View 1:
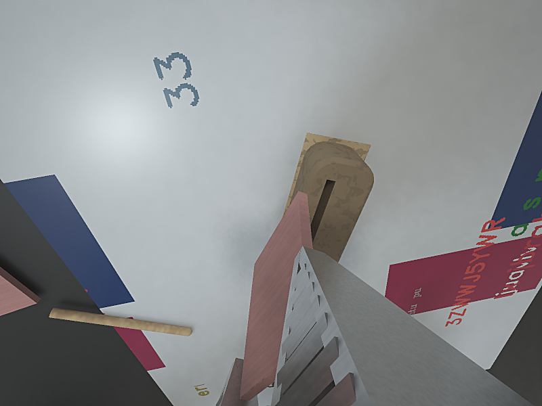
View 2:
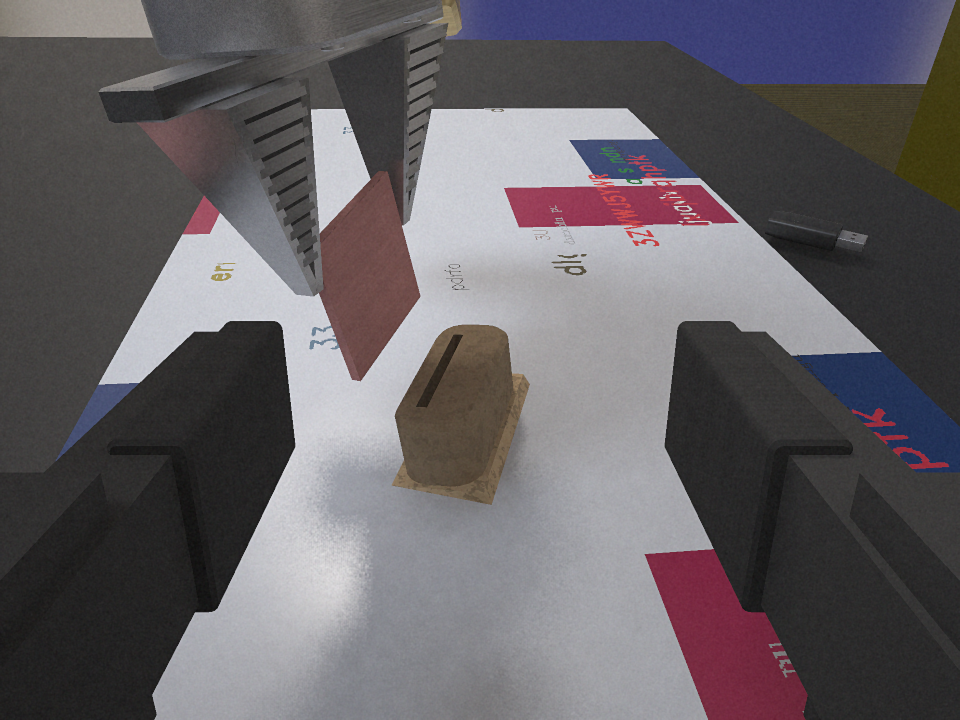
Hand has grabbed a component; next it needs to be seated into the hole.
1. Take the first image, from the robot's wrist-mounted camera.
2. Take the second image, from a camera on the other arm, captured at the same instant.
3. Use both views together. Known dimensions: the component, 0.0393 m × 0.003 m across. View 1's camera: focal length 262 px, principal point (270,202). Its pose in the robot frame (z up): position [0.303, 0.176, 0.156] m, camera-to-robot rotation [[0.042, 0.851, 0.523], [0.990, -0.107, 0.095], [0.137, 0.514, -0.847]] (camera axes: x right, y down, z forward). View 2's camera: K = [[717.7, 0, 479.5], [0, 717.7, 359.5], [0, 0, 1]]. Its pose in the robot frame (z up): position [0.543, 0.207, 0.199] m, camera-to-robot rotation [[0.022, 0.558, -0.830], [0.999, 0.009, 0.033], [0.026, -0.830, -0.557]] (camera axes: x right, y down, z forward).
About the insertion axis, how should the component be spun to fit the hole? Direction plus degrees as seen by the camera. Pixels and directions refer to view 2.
CCW 10°
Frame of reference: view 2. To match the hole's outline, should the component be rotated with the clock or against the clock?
against
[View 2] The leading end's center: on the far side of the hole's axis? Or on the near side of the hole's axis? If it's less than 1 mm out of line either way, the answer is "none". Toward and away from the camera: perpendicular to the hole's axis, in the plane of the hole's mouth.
far side
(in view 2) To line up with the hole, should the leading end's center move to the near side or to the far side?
near side
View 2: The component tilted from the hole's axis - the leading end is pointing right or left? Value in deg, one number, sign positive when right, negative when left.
4
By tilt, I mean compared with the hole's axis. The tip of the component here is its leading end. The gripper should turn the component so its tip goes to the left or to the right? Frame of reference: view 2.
So the tip goes to the left.
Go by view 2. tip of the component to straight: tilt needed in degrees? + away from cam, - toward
-10°
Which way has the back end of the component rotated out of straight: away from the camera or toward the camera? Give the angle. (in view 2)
Toward the camera, 10°
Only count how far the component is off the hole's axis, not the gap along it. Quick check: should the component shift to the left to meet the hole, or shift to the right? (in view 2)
It should shift to the right.
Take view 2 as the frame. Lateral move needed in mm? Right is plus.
14 mm
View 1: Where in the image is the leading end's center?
(277,233)
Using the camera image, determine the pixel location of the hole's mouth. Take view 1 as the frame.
(314,225)
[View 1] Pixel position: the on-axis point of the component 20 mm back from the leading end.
(275,283)
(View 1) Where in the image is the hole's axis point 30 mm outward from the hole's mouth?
(329,283)
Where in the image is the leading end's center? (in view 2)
(388,336)
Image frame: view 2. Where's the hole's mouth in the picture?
(441,368)
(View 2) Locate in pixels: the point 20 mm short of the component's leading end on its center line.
(371,282)
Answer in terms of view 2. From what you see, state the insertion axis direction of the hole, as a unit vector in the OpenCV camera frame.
[0.11, 0.84, 0.53]
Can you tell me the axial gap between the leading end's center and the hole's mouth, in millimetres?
10 mm
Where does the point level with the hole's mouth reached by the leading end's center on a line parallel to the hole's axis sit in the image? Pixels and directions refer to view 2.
(394,365)
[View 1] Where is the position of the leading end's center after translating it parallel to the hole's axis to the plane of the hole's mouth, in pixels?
(276,217)
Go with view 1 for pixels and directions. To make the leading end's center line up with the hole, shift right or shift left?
right
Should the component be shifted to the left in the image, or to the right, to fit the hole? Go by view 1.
It should be shifted to the right.
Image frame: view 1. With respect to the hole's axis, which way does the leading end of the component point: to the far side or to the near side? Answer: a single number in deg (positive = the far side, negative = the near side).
-10
